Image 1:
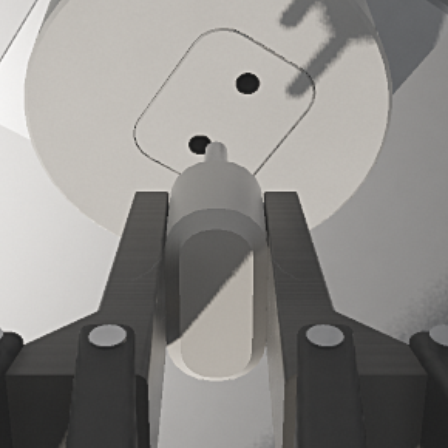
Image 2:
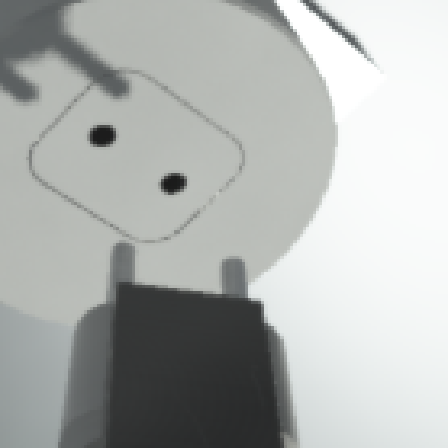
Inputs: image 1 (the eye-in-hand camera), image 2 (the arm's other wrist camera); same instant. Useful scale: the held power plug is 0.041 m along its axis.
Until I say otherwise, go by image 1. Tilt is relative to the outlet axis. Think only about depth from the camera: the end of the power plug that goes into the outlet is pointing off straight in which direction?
Away from the camera
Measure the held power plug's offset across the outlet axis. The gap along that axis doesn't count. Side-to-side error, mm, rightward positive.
-1.9 mm
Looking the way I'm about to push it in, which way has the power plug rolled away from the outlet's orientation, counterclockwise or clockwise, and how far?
Counterclockwise, 33.7°.
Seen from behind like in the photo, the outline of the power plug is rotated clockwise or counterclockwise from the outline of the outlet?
counterclockwise
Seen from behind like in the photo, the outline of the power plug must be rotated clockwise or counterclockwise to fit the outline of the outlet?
clockwise
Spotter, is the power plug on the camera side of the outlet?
No
